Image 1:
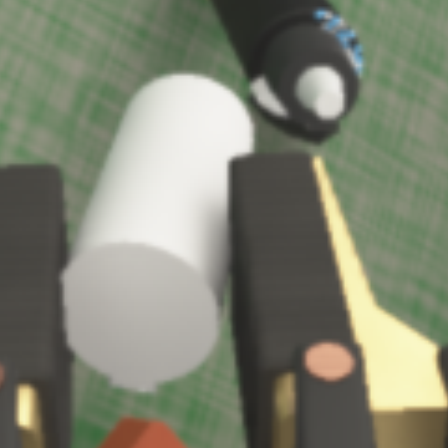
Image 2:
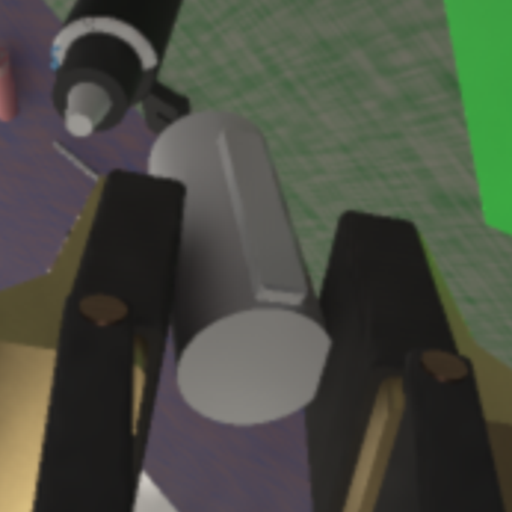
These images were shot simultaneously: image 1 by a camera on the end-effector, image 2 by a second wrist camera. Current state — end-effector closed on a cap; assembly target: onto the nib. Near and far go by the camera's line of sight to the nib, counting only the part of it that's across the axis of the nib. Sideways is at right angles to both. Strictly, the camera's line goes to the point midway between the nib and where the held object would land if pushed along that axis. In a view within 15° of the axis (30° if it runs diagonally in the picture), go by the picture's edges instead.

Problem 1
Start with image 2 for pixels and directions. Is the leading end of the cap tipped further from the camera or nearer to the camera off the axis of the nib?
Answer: Further
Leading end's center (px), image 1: (187, 133)
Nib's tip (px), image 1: (329, 105)
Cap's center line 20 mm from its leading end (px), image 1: (167, 201)
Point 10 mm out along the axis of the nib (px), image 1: (344, 129)
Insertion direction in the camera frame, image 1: [-0.05, -0.27, 0.96]
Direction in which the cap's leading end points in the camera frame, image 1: [0.18, -0.36, 0.91]
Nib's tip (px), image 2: (79, 125)
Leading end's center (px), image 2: (209, 161)
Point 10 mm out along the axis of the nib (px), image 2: (63, 161)
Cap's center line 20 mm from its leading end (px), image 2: (227, 239)
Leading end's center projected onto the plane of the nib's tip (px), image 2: (213, 147)
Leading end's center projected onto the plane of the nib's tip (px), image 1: (184, 123)
